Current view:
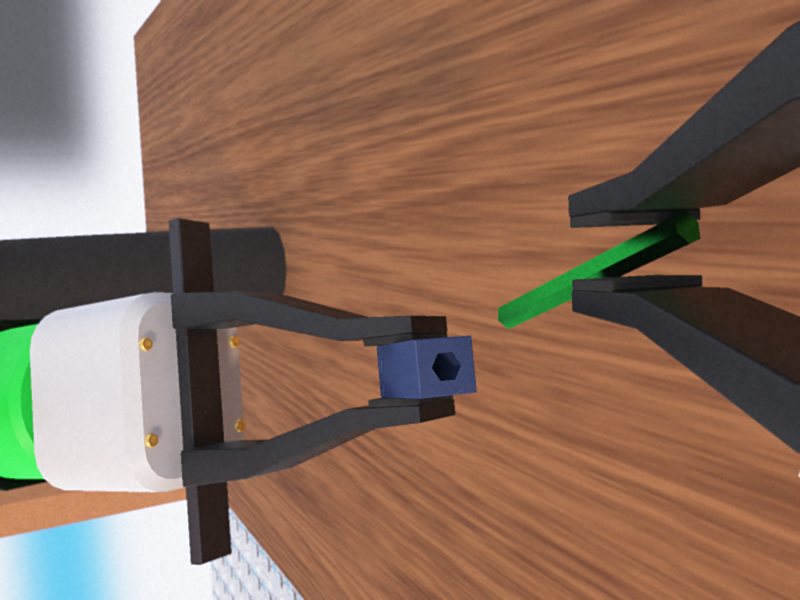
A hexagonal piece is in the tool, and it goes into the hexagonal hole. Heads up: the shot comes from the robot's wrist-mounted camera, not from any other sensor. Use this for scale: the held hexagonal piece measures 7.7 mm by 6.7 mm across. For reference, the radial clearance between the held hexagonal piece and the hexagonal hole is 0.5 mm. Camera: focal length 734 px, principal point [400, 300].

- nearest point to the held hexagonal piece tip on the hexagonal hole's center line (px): [452, 366]

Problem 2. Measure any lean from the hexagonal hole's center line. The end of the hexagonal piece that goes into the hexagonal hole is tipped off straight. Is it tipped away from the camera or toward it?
toward
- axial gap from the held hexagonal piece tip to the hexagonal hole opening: 4 mm
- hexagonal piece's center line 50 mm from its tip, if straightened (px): [615, 295]
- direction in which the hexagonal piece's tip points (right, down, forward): [-0.45, 0.30, 0.84]
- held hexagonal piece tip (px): [507, 316]

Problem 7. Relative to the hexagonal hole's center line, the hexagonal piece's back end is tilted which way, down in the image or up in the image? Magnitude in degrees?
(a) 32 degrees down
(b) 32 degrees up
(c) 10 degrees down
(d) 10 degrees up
d

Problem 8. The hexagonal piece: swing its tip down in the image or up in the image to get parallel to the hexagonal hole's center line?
up

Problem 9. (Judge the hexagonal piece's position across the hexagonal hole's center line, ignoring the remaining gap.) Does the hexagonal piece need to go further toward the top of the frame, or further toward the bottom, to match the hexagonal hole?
Further toward the bottom

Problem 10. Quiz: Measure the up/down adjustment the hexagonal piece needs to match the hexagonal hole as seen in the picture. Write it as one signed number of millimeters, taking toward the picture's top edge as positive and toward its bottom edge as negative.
-12 mm

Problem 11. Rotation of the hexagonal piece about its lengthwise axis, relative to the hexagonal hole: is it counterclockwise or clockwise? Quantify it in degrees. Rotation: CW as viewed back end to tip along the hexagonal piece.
counterclockwise, 19 degrees

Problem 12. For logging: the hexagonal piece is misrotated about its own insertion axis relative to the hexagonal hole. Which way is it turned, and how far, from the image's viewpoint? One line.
counterclockwise 19 degrees
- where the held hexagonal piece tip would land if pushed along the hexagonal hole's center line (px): [501, 317]

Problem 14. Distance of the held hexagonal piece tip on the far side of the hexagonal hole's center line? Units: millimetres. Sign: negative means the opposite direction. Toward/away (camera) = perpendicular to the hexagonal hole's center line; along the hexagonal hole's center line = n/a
19

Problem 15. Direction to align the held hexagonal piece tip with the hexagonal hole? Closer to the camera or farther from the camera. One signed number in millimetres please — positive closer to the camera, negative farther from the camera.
19
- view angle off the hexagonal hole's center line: 23 degrees
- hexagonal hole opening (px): [446, 366]
